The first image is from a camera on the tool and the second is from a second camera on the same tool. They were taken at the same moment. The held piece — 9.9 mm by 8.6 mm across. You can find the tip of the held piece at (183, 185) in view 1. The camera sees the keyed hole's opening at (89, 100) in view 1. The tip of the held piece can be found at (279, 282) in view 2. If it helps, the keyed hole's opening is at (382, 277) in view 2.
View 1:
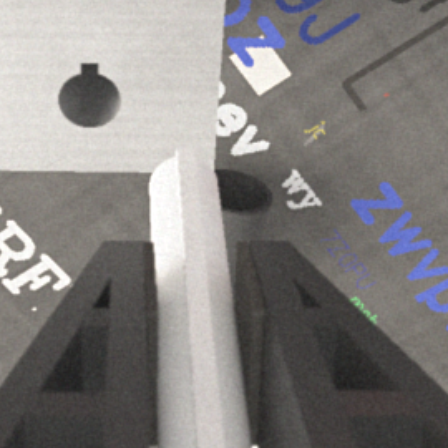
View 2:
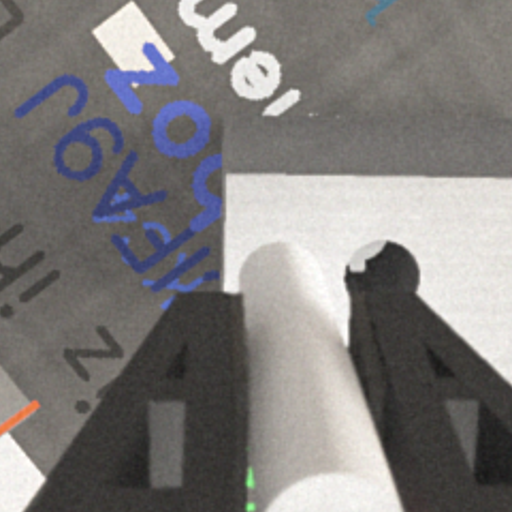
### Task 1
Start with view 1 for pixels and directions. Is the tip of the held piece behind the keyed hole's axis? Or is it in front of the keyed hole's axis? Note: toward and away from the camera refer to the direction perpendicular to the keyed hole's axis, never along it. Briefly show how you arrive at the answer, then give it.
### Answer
View 1: tip at (183, 185), keyed hole at (89, 100)
View 2: tip at (279, 282), keyed hole at (382, 277)
Let g be the gap along the axis, d the offset away from view 1's camera, and s the offset to the right in view 1
s ≈ 12.5 mm
In view 1 it looks 9.9 mm out along the axis: 0.47 g + 0.88 d - 0.08 s = 9.9
In view 2 it looks -4.3 mm out along the axis: 0.27 g - 0.85 d - 0.45 s = -4.3
Solving: g = 16.4 mm, d = 3.6 mm
=> Behind
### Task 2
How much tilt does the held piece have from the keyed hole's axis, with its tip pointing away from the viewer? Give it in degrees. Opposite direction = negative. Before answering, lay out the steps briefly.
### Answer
If it were straight, the held piece would be seen about 33° from end-on
It's seen about 33° from end-on
Its rear end leans 33 - 33 = 0°
=> 0
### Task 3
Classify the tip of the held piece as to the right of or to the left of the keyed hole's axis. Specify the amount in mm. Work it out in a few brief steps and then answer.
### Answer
Tip at (183, 185), keyed hole at (89, 100)
Gap along the axis ≈ 16.3 mm
Pushed straight in, it lands at (178, 122)
Its miss has a component of 89.0 px to the right
Scale that way ≈ 7.12 px/mm
Offset = 89.0 / 7.12 = 12.5 mm
=> Right, 12.5 mm
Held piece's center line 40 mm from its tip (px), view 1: (202, 412)
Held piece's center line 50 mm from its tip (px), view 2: (317, 470)
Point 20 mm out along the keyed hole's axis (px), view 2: (407, 325)
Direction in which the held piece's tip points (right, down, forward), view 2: [-0.01, -0.19, 0.98]
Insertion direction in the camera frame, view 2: [-0.01, -0.19, 0.98]
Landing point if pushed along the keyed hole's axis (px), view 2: (272, 247)
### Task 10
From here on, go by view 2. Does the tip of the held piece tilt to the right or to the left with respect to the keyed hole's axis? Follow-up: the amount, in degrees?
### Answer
0°
